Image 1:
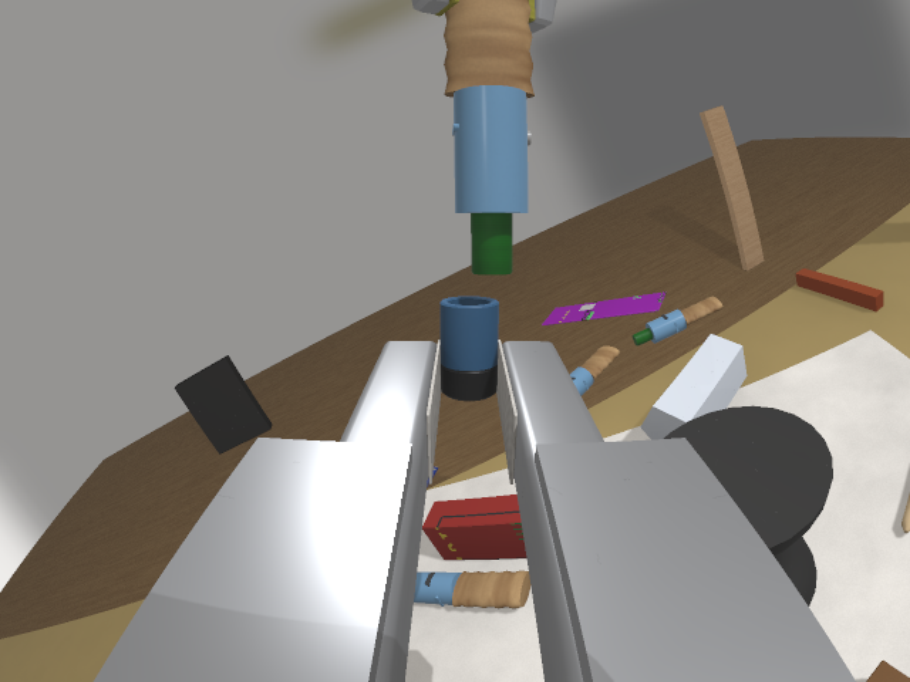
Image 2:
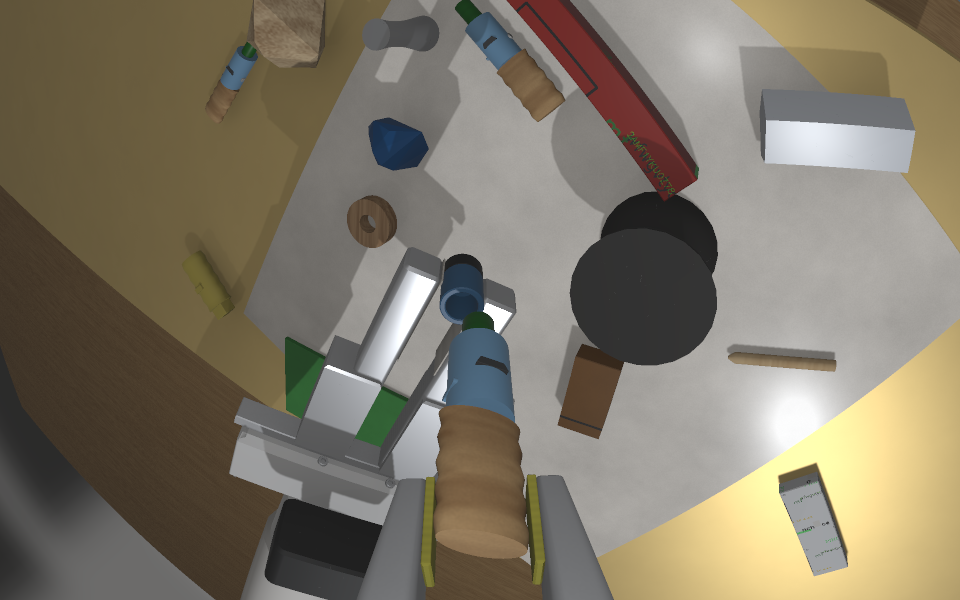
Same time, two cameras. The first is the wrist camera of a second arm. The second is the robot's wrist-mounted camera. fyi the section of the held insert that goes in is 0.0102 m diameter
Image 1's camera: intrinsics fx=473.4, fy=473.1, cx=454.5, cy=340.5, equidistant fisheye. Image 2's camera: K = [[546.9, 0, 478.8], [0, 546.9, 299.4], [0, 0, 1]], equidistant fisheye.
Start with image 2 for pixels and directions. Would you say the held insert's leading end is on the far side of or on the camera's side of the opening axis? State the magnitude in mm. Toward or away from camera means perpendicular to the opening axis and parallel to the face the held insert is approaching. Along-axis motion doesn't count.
1.9 mm to the far side

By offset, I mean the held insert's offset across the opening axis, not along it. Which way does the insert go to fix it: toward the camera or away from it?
Toward the camera, 1.9 mm.

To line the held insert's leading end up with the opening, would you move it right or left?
left
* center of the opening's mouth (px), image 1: (469, 301)
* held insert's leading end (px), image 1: (492, 272)
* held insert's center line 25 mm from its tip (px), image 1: (491, 171)
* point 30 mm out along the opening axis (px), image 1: (469, 179)
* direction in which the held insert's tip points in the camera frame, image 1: [0.01, 0.97, 0.26]
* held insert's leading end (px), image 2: (478, 324)
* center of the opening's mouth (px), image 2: (461, 306)
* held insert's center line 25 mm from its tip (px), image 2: (479, 374)
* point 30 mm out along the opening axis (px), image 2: (460, 365)
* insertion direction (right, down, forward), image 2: [-0.02, -0.54, 0.84]
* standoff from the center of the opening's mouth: 7.0 mm
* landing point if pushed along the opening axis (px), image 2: (477, 311)
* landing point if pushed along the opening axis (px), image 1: (491, 300)

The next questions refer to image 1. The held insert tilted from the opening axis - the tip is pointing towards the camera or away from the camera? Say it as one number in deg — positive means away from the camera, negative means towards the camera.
-1

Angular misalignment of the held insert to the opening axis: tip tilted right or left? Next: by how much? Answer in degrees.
1° right

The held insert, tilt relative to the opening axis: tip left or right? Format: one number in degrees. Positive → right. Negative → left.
+1
